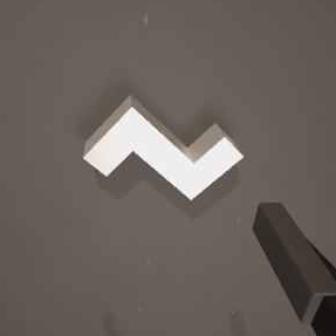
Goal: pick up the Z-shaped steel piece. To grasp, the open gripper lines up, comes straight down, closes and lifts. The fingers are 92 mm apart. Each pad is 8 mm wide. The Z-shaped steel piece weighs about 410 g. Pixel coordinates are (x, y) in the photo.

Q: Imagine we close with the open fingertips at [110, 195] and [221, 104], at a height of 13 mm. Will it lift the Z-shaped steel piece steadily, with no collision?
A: Yes.
